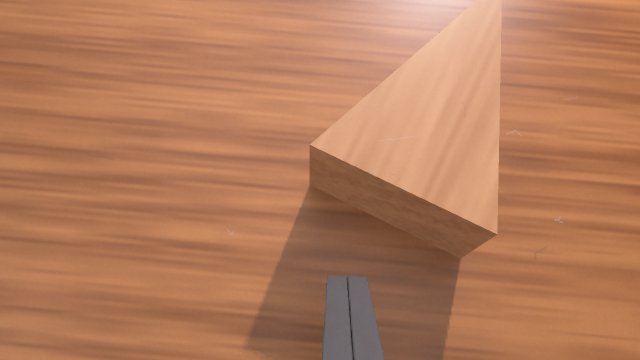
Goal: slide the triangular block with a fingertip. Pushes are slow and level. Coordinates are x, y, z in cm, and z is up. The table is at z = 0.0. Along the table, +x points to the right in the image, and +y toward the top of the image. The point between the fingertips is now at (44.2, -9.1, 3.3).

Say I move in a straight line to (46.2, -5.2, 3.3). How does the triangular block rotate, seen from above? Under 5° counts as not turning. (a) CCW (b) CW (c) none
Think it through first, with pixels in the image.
The push goes from (346, 294) to (411, 166).
In the image, it goes mostly up.
The center of mass is at (425, 136). Projected to the push's height, it's at (433, 121).
The push's line passes through the center of mass.
Pushing up, through the center of mass, slides it with almost no turn.
Answer: c

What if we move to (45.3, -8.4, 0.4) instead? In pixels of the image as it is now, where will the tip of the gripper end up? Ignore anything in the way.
(372, 282)

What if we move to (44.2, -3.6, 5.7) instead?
(348, 80)

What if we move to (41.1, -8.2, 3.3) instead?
(240, 263)

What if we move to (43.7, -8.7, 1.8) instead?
(326, 287)
